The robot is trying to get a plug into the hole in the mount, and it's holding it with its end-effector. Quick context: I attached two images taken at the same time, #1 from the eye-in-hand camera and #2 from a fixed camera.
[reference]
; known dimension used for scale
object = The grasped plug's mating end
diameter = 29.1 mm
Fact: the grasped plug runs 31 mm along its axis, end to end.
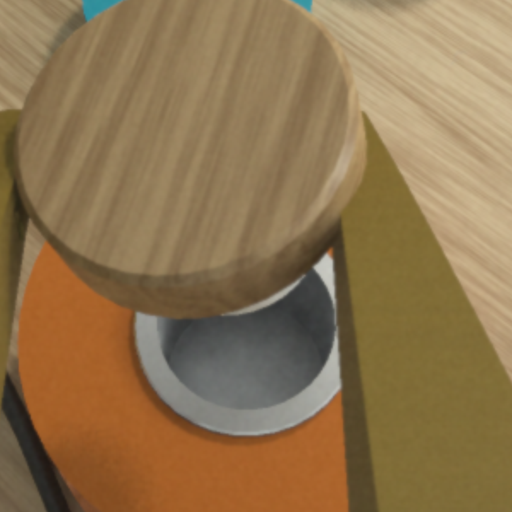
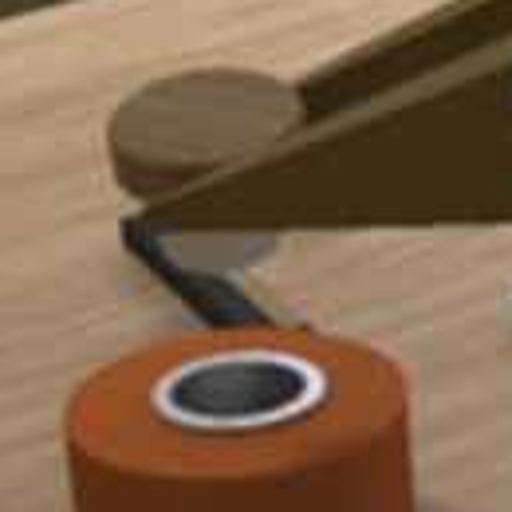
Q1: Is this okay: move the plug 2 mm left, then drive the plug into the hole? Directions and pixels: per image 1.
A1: Not yet. That move goes the wrong way. Tilt the plug's upper end 11° right, pivoting on its bottom. Shift the plug 2 mm right. Then guide it straight in.
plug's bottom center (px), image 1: (232, 228)
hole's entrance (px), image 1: (246, 320)
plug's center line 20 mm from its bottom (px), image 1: (200, 160)
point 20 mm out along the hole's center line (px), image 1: (247, 272)
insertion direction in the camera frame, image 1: [0.00, 0.53, 0.85]
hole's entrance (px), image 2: (238, 388)
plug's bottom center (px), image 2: (222, 239)
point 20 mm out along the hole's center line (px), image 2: (230, 303)
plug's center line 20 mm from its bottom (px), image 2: (210, 158)
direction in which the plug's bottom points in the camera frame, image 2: [0.08, 0.84, 0.54]
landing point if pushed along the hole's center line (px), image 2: (236, 392)
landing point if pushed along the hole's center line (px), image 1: (233, 320)

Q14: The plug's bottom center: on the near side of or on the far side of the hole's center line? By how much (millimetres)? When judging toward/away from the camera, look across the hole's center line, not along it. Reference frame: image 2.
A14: 2 mm to the near side

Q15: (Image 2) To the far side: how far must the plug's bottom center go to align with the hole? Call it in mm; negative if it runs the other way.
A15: 2
